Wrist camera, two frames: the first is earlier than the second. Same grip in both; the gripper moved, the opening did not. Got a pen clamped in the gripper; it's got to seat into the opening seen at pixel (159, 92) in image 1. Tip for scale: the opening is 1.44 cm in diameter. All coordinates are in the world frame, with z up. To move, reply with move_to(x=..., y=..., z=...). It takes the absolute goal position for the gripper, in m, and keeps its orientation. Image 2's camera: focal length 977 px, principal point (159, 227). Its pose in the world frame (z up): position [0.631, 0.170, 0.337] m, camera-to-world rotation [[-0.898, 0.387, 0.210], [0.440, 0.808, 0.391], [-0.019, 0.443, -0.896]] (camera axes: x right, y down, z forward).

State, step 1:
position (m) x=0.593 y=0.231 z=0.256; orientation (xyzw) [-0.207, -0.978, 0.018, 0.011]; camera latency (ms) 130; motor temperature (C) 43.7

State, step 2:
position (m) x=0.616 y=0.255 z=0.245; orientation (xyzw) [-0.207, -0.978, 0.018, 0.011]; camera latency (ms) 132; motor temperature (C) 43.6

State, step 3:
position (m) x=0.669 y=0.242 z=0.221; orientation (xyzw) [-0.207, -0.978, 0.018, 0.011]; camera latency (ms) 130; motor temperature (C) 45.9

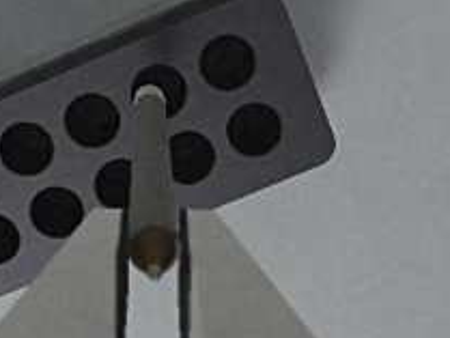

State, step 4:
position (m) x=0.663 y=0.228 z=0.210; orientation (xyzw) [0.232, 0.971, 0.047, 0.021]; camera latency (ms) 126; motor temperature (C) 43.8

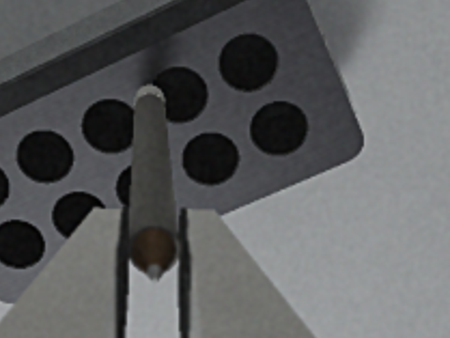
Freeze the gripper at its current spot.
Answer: move_to(x=0.663, y=0.228, z=0.210)

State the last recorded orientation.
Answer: [0.232, 0.971, 0.047, 0.021]

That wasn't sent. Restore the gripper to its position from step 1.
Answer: move_to(x=0.593, y=0.231, z=0.256)
